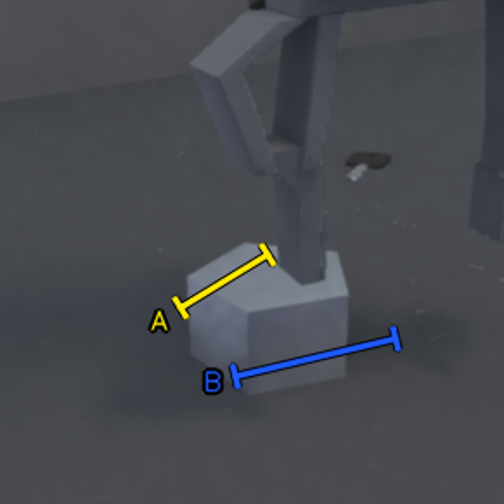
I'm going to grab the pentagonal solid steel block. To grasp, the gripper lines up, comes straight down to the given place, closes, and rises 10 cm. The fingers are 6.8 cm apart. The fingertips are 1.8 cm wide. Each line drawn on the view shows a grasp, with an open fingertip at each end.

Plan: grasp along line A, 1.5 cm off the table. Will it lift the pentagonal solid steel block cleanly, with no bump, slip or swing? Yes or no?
No
